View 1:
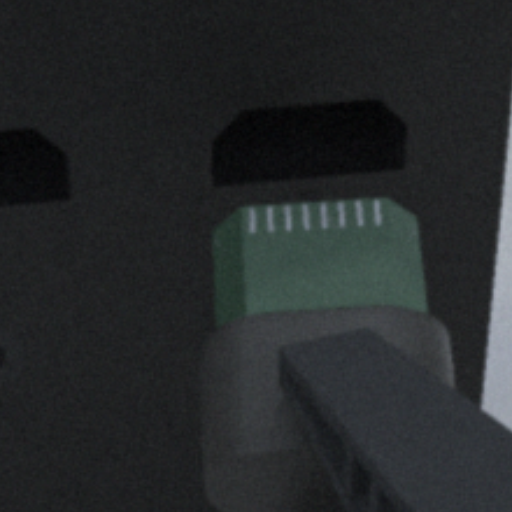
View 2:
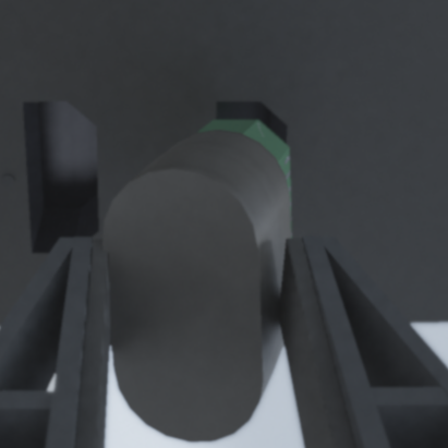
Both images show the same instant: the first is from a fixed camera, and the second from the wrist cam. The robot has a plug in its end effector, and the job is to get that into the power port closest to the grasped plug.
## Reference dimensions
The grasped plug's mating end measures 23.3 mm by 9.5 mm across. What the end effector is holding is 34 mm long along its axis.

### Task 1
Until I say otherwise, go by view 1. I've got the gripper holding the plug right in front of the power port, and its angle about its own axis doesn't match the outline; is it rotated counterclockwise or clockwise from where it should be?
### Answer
It's rotated 4.9° counterclockwise from where it should be.
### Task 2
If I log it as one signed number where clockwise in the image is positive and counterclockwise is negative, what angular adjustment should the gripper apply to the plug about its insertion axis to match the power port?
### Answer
4.9°
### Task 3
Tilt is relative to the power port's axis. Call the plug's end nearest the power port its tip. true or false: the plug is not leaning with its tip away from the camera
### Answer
true
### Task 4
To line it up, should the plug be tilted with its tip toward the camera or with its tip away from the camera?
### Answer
Tilt it 15.1° with its tip away from the camera.
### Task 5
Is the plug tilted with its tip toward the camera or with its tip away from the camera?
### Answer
It's tilted 15.1° with its tip toward the camera.
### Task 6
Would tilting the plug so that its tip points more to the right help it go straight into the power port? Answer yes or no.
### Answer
no
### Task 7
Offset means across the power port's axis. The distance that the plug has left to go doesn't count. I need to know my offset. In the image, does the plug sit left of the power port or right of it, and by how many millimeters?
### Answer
Left of it, 3 mm
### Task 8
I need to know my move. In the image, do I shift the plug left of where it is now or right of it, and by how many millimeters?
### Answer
Right of it, 3 mm
